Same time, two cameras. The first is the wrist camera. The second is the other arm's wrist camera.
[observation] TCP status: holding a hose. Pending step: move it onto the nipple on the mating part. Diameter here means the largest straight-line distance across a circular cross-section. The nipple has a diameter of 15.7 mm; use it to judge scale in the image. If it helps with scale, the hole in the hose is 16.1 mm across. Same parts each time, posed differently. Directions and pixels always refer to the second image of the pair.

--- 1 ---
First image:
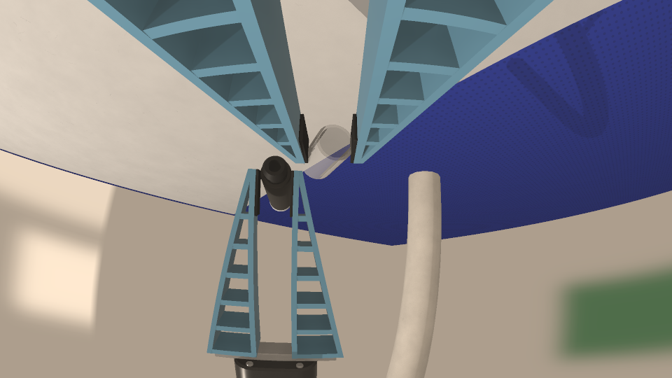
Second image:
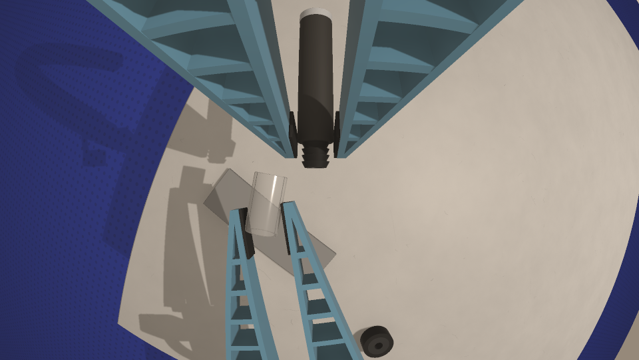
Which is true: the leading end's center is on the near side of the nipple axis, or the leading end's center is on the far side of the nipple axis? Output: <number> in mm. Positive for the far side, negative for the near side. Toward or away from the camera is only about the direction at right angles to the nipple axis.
4
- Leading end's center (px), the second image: [271, 174]

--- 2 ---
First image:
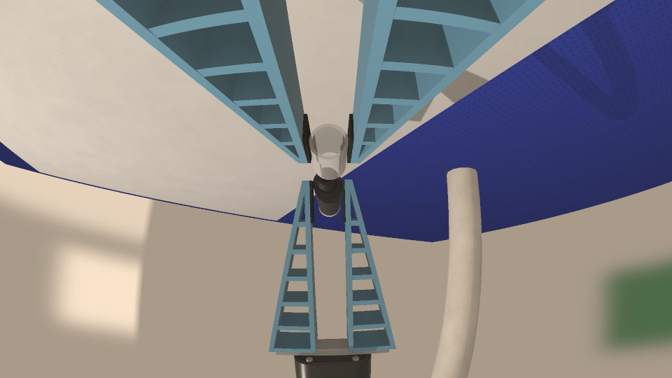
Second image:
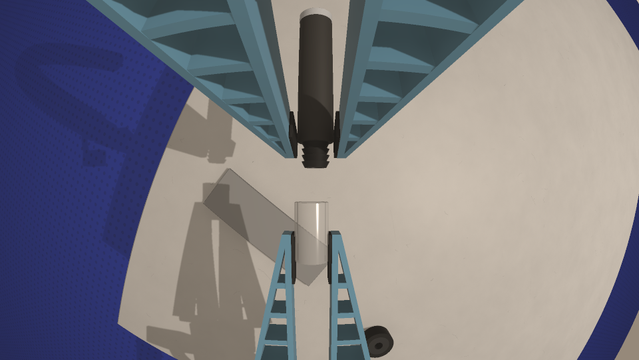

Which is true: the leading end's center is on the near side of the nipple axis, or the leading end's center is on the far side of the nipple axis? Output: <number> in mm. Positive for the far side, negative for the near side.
2

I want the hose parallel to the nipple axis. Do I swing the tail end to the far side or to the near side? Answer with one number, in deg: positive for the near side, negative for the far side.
0.0
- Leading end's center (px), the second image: [311, 202]

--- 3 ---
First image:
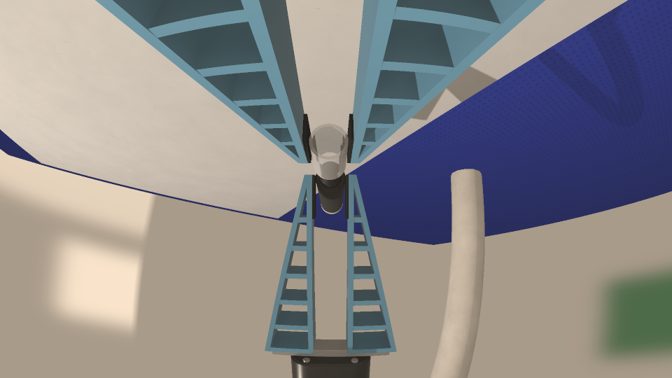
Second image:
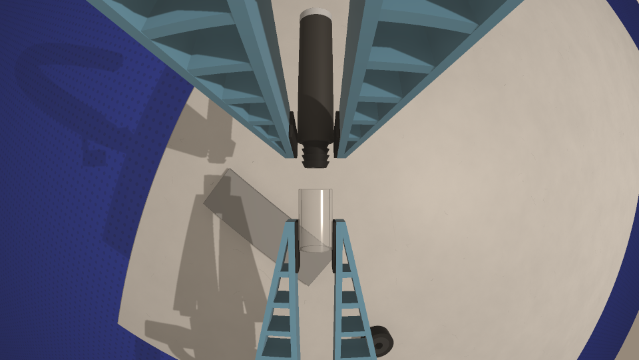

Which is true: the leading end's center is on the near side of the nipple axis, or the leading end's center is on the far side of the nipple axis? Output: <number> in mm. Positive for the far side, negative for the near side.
0

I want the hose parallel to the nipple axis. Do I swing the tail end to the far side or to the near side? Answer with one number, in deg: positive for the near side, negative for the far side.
0.0
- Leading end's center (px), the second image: [315, 189]

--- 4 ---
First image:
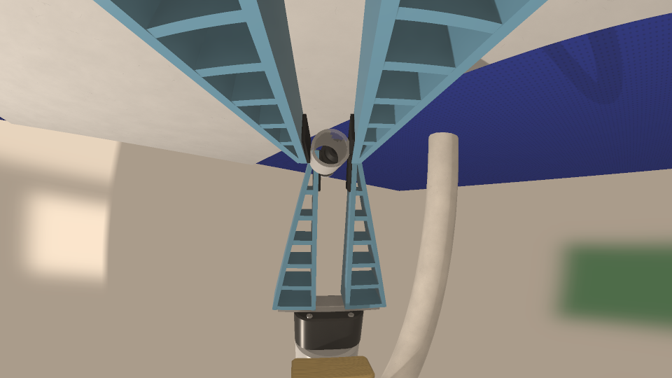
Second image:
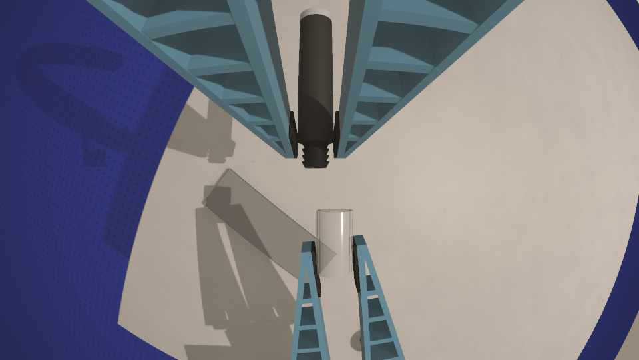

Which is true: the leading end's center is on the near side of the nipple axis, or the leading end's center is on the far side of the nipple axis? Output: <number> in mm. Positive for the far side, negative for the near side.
-11

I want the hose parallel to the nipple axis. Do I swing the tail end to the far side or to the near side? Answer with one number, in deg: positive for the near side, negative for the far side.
0.0
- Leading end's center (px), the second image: [334, 210]
